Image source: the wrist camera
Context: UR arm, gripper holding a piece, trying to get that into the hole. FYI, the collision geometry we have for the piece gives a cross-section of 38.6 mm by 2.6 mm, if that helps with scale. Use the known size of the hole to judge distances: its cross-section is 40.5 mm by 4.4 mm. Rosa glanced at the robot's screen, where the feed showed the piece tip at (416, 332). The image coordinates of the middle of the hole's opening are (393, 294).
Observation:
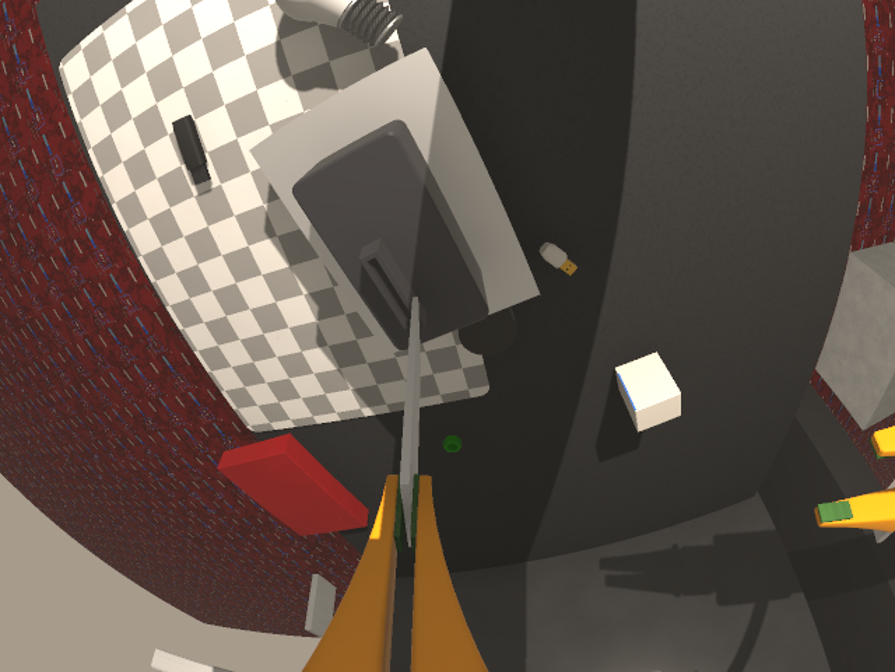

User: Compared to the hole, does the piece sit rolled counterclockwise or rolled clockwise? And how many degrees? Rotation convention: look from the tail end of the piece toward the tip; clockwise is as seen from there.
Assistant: 26 degrees clockwise

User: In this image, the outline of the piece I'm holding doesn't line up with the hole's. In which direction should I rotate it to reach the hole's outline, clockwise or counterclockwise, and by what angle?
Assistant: Counterclockwise, 26°.

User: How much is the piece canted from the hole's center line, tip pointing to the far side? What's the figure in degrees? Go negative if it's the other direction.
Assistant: 1

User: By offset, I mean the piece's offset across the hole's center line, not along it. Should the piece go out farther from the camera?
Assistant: No

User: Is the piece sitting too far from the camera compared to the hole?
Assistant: Yes

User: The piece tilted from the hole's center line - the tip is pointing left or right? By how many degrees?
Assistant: 0 degrees
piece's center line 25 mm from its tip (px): (415, 366)
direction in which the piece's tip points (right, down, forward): [-0.02, -0.57, 0.82]
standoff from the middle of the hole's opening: 5.0 mm
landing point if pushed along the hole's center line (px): (417, 326)
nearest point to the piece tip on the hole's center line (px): (392, 300)
